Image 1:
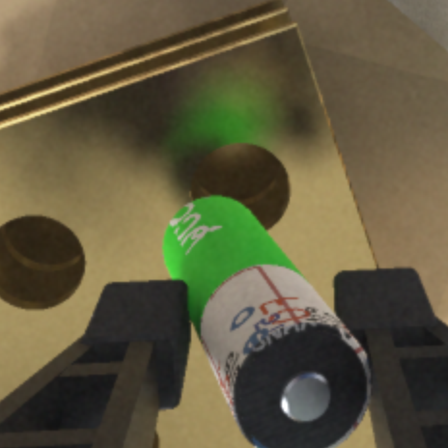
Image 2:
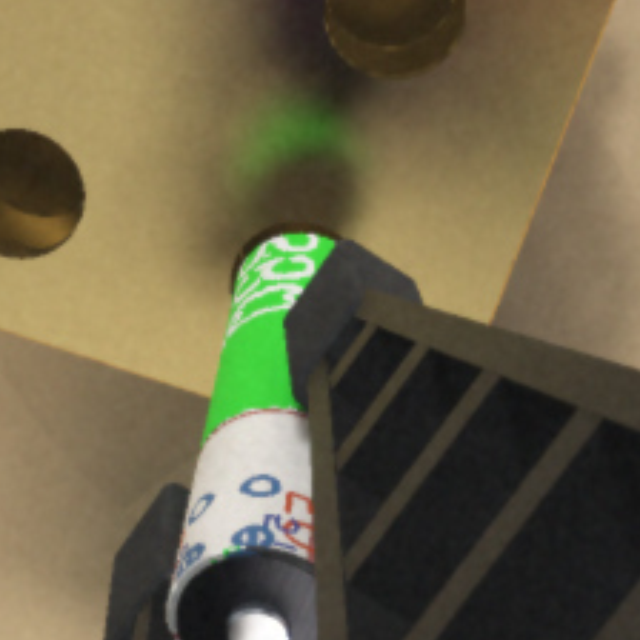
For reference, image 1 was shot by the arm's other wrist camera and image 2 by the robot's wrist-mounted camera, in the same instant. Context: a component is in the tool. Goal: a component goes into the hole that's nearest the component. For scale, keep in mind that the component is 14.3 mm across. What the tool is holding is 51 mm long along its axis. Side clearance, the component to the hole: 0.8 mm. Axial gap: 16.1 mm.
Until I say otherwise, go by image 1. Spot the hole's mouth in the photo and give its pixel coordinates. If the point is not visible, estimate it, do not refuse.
(240, 191)
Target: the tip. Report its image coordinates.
(211, 243)
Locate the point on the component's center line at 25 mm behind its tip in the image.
(249, 304)
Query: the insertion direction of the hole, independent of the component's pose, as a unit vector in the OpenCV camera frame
[-0.09, -0.20, 0.97]
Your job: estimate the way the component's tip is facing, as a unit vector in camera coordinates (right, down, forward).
[-0.26, -0.14, 0.96]
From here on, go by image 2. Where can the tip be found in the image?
(303, 291)
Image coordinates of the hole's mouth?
(298, 286)
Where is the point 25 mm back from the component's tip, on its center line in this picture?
(284, 431)
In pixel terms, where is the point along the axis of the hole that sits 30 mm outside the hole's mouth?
(291, 394)
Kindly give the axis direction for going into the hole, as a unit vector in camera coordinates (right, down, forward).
[0.08, -0.22, 0.97]
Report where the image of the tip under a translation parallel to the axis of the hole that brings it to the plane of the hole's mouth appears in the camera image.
(305, 242)
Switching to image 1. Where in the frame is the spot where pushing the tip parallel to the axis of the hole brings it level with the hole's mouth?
(210, 207)
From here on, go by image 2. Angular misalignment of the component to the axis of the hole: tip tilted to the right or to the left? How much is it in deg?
2° right
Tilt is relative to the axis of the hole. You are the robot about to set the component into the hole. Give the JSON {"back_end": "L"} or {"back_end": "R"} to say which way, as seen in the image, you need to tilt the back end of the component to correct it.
{"back_end": "R"}
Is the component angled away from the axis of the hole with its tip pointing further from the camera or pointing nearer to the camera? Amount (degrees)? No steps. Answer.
10° nearer
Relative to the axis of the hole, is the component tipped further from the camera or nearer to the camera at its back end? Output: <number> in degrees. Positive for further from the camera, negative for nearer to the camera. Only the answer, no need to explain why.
10
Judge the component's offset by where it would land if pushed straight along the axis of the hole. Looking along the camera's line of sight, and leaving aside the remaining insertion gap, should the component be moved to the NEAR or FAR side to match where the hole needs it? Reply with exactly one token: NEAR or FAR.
FAR
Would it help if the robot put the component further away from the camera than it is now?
Yes
